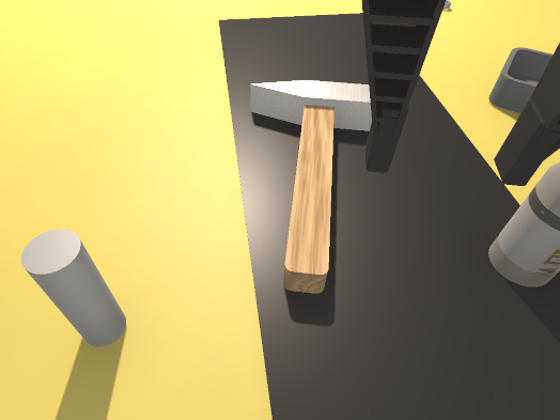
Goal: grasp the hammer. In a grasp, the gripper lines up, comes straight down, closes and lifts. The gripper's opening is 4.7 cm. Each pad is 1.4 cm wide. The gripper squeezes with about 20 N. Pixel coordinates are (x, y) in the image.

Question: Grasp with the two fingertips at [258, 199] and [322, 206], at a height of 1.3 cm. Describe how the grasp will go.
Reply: A finger hits the hammer on the way in.
